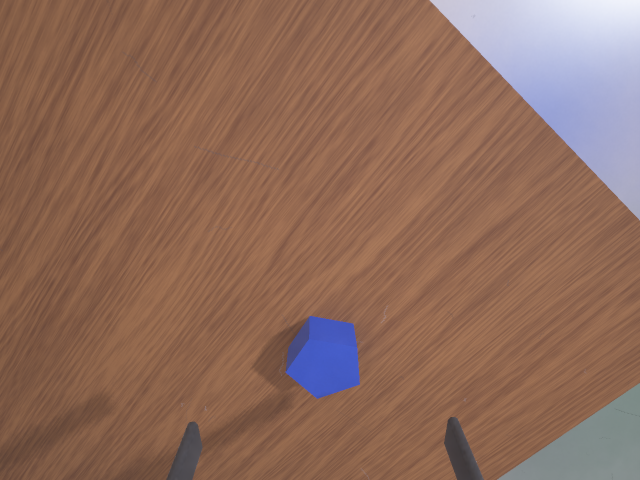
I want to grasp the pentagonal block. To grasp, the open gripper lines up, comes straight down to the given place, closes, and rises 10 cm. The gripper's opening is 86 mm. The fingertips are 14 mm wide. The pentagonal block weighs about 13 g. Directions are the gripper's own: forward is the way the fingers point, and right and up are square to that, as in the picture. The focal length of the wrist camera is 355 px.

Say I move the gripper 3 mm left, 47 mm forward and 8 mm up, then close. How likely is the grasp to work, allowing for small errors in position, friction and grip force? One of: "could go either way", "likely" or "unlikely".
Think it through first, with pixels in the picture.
Open fingertips: (222, 331) and (407, 328)
Their height above the table: 8 mm
Way in: clear.
The fingers overlap it by 10 mm from their tips.
Width at the pads: 24 mm
Once gripped, the pads press on it about 20° from head-on.
Weight: about 13 g
Center of mass: (325, 356), 12 mm horizontally from the middle of where it's gripped
The pads can hold that.
Answer: likely
